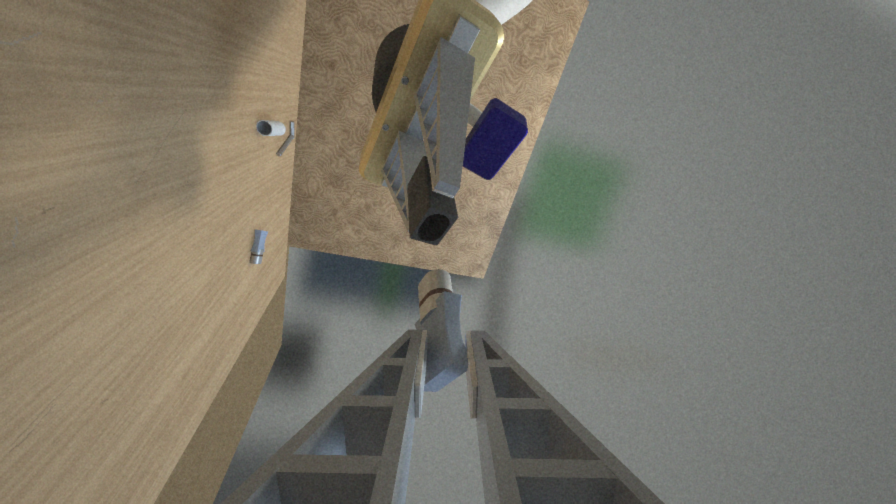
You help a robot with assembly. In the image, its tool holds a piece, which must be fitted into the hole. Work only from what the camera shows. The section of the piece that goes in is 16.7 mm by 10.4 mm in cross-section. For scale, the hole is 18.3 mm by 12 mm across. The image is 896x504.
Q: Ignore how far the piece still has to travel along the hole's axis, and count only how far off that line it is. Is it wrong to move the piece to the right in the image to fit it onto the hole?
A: No

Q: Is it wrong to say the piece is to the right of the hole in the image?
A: Yes

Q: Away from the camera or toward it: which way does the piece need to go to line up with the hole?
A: toward

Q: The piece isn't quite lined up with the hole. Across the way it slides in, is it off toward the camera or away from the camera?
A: away

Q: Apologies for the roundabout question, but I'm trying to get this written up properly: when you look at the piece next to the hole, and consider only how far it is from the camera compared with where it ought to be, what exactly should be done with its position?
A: Move it closer to the camera

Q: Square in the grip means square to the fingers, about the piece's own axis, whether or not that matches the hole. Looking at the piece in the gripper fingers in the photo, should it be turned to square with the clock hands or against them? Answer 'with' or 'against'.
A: against

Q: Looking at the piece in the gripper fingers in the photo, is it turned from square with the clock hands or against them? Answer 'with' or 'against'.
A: with
